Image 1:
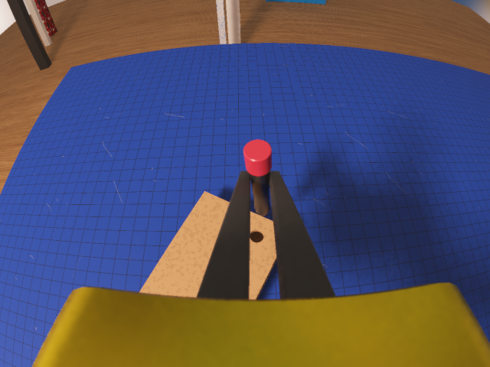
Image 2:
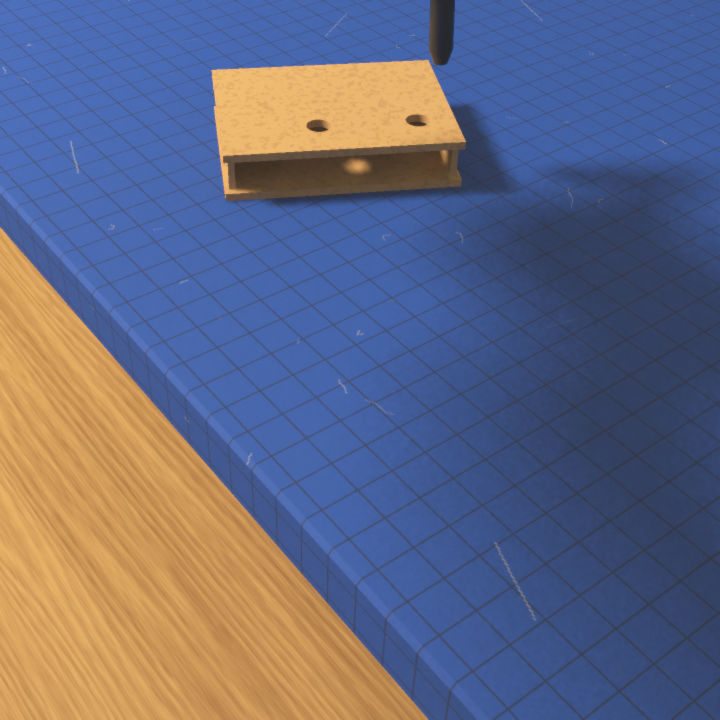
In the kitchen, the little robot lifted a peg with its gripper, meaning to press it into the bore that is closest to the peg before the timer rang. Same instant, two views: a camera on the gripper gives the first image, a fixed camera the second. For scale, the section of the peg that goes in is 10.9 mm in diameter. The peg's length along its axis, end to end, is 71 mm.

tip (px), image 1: x=262, y=212
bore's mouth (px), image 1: x=256, y=236
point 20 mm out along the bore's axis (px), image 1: x=257, y=226
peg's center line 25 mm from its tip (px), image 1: x=261, y=194
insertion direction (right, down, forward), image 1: [0.02, 0.54, 0.84]
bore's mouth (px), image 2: x=417, y=120
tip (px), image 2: x=440, y=62
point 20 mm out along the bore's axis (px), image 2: x=420, y=81
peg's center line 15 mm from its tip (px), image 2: x=441, y=30
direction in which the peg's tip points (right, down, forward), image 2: [0.01, 0.78, 0.63]
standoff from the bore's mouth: 28.8 mm
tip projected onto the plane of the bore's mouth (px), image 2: x=435, y=119
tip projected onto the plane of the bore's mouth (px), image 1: x=261, y=227

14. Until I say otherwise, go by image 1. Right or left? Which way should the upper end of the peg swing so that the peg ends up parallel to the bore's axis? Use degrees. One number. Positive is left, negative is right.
-4

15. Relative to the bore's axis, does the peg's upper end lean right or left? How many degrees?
4° left

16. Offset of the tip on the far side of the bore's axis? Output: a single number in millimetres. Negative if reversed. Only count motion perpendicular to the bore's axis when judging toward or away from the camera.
7.6

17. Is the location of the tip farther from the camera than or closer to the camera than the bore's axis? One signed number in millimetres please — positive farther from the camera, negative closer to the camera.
7.6

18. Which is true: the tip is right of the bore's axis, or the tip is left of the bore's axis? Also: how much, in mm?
3.5 mm right

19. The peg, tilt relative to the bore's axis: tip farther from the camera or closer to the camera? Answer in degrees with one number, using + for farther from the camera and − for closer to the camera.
1

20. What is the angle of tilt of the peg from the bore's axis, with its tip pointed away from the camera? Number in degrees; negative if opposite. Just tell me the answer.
1

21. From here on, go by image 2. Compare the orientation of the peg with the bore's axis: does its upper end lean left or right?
left
